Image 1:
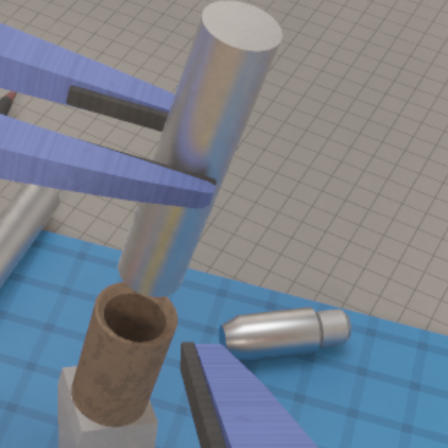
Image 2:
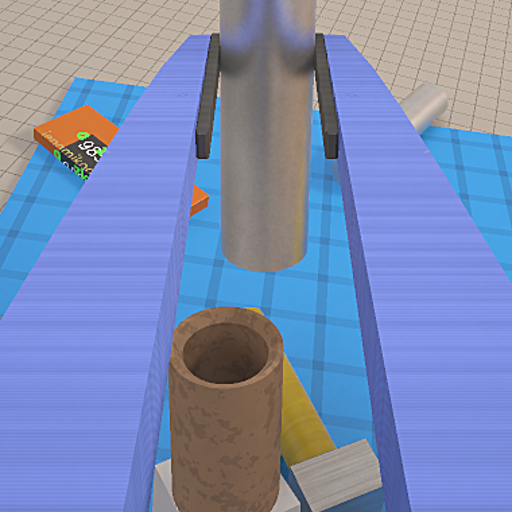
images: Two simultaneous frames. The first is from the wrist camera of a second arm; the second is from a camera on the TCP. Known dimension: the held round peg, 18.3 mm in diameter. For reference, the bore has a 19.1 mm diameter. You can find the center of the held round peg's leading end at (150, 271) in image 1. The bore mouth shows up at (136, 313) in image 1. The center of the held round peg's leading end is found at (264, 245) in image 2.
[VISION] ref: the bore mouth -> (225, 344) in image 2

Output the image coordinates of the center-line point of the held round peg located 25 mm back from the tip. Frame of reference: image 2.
(265, 138)
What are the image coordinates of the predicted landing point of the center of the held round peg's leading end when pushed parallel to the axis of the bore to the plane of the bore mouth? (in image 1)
(130, 332)
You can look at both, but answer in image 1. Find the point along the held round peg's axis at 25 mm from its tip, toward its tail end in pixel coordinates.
(174, 206)
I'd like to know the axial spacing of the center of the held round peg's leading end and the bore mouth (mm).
26
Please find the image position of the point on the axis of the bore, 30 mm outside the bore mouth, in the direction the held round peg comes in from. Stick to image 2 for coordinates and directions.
(225, 229)
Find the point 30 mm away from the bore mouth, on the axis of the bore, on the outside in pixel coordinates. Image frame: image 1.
(159, 243)
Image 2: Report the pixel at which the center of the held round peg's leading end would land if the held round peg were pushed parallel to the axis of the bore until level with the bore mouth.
(262, 345)
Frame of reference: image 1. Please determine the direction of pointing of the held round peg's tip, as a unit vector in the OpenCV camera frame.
[-0.19, 0.63, 0.75]
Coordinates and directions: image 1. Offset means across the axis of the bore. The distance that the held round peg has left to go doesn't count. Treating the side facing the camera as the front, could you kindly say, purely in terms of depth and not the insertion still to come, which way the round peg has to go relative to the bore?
Toward the back
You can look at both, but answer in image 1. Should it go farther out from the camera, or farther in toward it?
Farther out from the camera, 8 mm.
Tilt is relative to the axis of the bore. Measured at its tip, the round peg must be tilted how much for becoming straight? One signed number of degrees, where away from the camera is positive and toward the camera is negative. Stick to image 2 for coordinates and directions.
+1.6°
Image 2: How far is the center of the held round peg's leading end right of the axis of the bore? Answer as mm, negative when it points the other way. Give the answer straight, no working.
8
